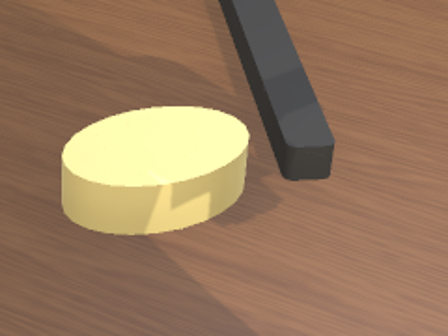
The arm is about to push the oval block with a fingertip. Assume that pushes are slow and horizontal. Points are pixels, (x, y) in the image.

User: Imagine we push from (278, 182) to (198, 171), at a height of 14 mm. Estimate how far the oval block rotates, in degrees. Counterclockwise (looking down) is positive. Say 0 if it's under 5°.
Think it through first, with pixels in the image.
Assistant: In the image, it goes mostly left.
The center of mass is at (155, 168).
The push's line passes through the center of mass.
Pushing left, through the center of mass, slides it with almost no turn.
Answer: 0
